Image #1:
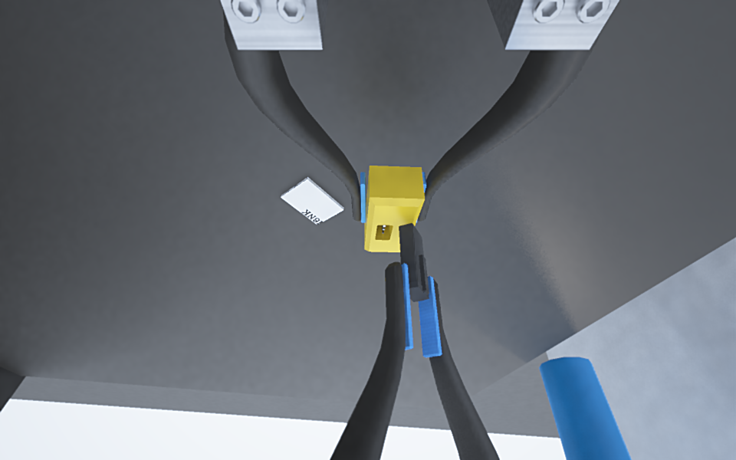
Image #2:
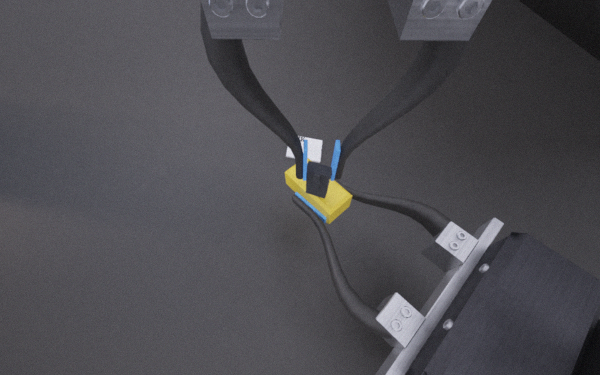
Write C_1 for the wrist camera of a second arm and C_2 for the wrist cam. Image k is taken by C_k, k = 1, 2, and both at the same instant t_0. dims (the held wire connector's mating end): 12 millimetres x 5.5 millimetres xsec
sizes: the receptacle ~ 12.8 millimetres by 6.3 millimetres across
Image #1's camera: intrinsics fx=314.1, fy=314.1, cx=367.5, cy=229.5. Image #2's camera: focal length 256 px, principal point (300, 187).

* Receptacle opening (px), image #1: (383, 232)
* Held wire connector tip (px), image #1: (410, 231)
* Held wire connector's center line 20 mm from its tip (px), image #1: (414, 281)
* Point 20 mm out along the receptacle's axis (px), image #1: (385, 280)
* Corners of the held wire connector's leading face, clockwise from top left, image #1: (398, 225), (412, 222), (422, 237), (408, 240)
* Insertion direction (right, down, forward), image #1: [0.00, -0.88, 0.48]
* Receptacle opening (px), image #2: (319, 178)
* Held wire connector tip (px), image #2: (316, 192)
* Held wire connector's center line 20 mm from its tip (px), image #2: (318, 173)
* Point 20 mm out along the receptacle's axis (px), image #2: (320, 158)
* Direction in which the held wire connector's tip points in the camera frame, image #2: [0.00, 0.50, 0.87]
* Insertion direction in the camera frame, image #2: [0.03, 0.52, 0.85]
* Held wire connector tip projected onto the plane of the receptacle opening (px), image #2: (316, 194)
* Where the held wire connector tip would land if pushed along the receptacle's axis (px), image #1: (410, 224)
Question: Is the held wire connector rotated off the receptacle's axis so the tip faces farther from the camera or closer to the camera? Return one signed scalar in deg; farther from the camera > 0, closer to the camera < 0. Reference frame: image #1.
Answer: 3
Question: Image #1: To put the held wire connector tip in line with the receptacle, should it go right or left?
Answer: Left
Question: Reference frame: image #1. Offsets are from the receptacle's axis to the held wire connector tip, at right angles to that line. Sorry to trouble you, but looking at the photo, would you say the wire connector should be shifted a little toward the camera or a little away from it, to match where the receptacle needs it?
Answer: away
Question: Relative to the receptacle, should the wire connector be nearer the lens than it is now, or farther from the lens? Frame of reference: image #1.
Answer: Farther
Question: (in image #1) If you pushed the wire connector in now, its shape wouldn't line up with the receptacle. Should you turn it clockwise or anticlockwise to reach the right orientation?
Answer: Turn it clockwise.
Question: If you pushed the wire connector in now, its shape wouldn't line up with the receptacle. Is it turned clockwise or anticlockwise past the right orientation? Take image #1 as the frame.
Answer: It's turned anticlockwise past it.
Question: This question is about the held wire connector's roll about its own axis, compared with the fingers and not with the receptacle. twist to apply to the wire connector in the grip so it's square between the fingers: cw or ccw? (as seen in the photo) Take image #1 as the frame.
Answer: ccw
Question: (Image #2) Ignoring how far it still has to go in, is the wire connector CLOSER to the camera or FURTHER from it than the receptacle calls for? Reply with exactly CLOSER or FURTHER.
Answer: CLOSER
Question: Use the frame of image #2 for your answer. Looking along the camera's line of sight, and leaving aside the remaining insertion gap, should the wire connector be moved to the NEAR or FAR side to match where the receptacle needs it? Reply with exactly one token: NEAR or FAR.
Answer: FAR
